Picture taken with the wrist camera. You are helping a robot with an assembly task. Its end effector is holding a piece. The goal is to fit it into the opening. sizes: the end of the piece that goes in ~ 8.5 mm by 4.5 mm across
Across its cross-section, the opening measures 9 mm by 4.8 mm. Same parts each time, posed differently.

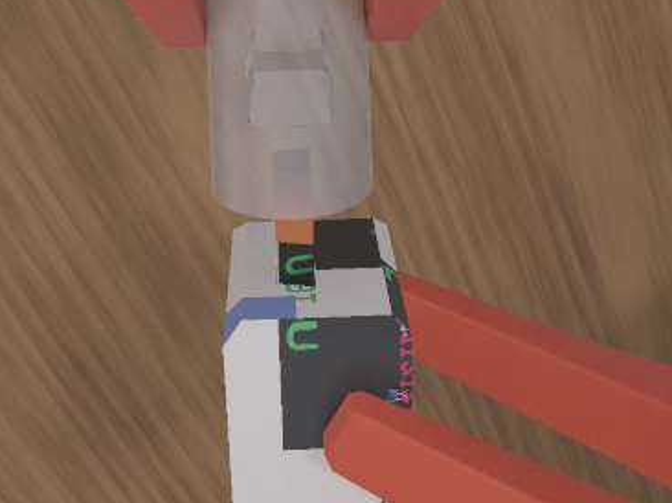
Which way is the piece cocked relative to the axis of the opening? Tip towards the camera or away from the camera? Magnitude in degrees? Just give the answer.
0 deg
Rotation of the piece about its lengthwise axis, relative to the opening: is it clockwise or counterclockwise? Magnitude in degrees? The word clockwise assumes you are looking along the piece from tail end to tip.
0 deg
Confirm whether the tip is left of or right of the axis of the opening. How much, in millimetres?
0.0 mm
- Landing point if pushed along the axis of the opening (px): [295, 269]

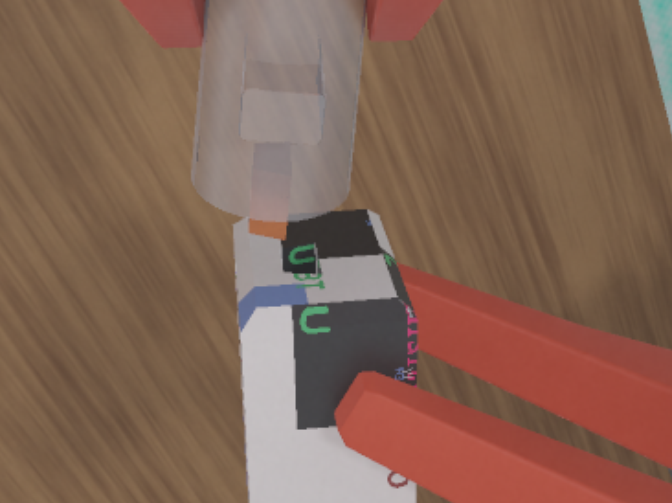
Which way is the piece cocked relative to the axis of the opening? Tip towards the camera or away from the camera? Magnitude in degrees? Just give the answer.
Away, 7 deg
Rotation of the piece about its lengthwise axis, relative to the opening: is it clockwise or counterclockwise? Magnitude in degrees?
Clockwise, 4 deg
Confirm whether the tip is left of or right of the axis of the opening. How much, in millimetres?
Left, 4.0 mm
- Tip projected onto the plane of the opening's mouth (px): [269, 274]

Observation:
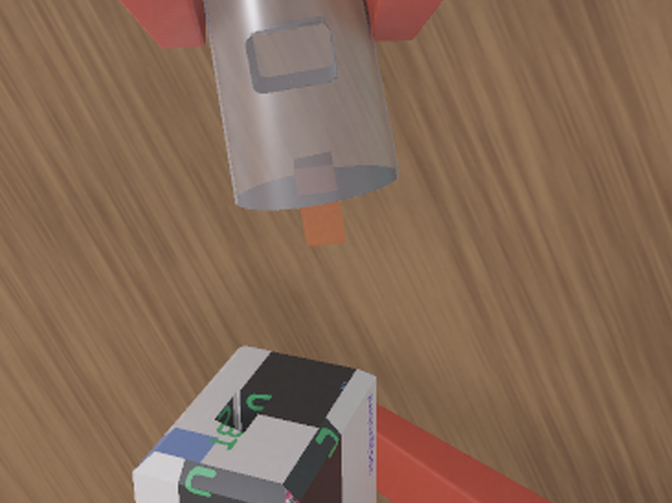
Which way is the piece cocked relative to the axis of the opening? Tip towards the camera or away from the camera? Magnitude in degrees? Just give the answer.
Towards, 12 deg
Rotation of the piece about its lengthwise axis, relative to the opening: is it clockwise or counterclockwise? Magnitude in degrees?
Counterclockwise, 24 deg
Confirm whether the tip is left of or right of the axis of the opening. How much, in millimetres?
Right, 10.9 mm
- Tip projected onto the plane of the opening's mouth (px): [330, 430]

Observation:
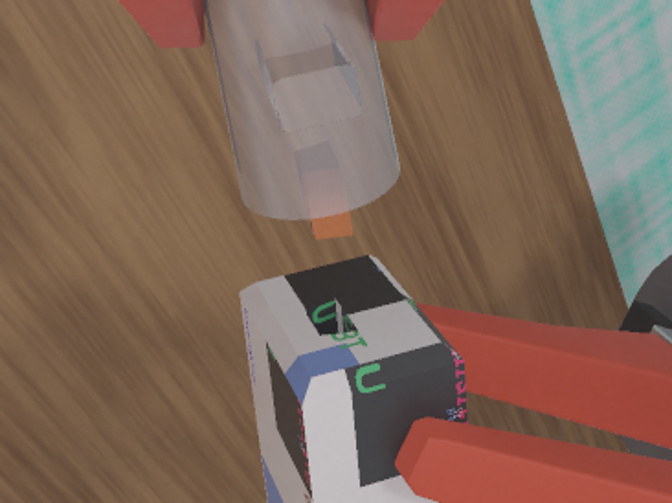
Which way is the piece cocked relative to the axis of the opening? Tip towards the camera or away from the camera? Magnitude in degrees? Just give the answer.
Away, 1 deg
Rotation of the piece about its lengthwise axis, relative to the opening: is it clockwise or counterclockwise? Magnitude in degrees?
Clockwise, 9 deg
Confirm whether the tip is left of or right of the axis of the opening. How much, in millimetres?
Right, 1.1 mm
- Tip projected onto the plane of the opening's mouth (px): [339, 335]

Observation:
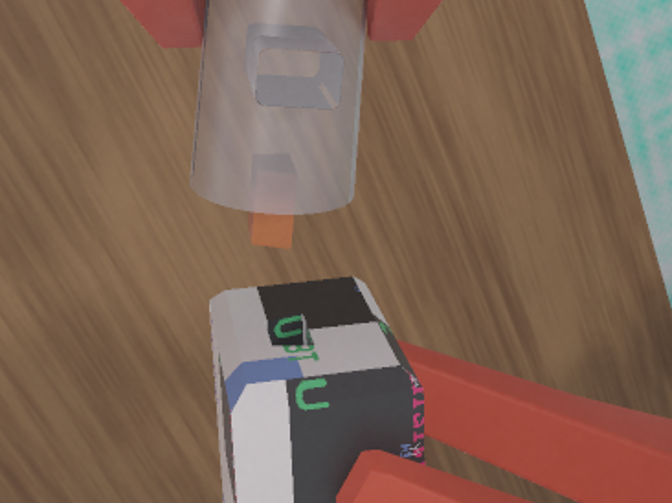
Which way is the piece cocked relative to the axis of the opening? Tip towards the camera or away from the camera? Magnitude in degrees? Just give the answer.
Towards, 1 deg
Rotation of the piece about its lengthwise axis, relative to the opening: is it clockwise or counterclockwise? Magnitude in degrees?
Clockwise, 2 deg
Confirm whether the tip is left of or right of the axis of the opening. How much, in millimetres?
Left, 1.8 mm
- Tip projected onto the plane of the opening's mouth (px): [272, 323]

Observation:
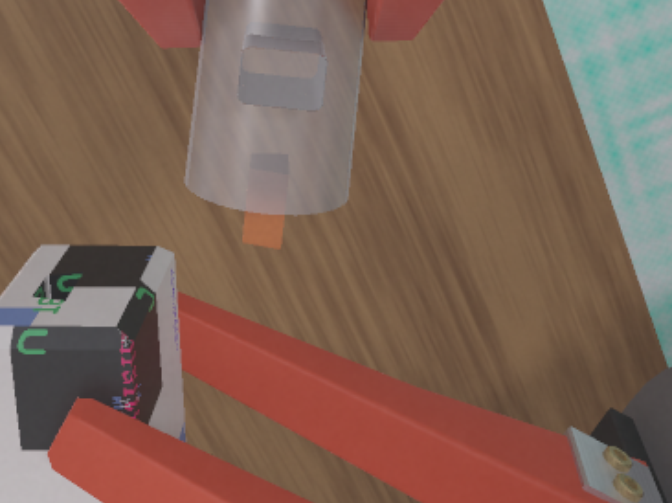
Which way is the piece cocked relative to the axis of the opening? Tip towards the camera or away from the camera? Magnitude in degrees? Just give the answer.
Towards, 1 deg
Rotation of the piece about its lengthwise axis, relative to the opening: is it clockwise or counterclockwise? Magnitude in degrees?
Counterclockwise, 5 deg
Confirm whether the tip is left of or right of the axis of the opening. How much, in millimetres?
Right, 25.6 mm
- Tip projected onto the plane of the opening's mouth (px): [265, 329]

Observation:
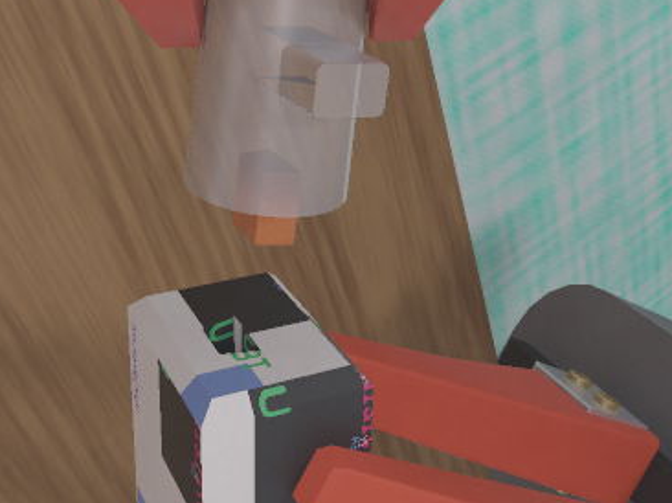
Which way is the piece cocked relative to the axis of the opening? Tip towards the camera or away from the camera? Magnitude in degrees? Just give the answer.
Towards, 2 deg
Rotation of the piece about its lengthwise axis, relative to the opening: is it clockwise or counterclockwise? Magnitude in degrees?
Counterclockwise, 4 deg
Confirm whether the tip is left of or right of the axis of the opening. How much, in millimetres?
Right, 3.9 mm
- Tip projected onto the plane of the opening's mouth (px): [260, 328]

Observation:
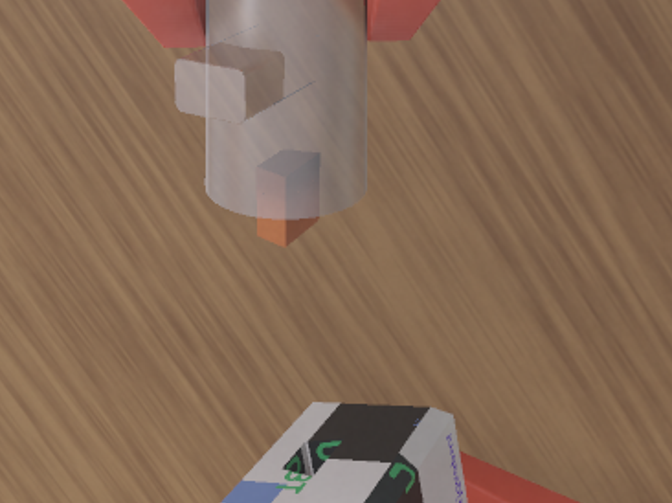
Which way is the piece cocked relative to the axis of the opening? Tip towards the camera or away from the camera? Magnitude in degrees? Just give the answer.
Away, 11 deg
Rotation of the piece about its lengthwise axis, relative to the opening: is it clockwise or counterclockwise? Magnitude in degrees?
Clockwise, 3 deg
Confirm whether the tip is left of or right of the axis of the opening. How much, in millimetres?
Right, 2.1 mm
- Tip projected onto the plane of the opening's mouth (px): [325, 437]
